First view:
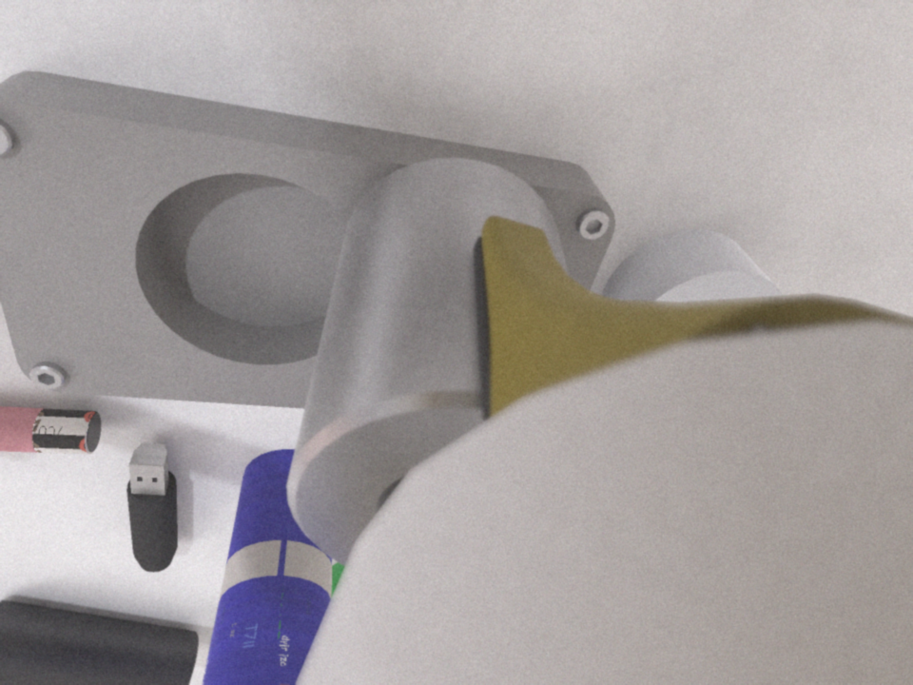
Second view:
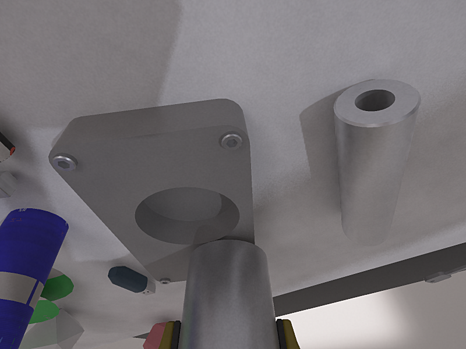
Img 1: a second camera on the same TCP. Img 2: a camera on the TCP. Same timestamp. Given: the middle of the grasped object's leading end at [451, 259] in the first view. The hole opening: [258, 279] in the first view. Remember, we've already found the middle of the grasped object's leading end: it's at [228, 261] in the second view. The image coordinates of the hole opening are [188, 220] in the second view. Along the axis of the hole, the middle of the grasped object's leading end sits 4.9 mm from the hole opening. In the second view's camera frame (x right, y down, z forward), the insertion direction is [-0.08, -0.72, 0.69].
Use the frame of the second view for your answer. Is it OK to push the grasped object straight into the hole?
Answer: No. Swing the grasped object's back end 4 degrees right and 5 degrees to the far side, pivoting on its leading end. Move the grasped object 18 mm left and 33 mm to the near side. Then guide it straight in.
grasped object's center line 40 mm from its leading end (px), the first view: [453, 422]
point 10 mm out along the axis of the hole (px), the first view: [251, 310]
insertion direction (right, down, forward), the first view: [-0.12, -0.63, 0.77]
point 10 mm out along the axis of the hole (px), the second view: [187, 241]
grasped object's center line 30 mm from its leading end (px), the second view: [228, 328]
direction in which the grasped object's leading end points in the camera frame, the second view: [-0.02, -0.66, 0.75]
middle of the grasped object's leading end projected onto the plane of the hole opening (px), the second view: [227, 252]
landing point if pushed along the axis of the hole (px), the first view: [448, 245]

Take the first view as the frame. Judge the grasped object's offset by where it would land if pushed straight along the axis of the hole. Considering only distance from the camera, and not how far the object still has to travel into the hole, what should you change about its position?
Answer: Move it farther from the camera
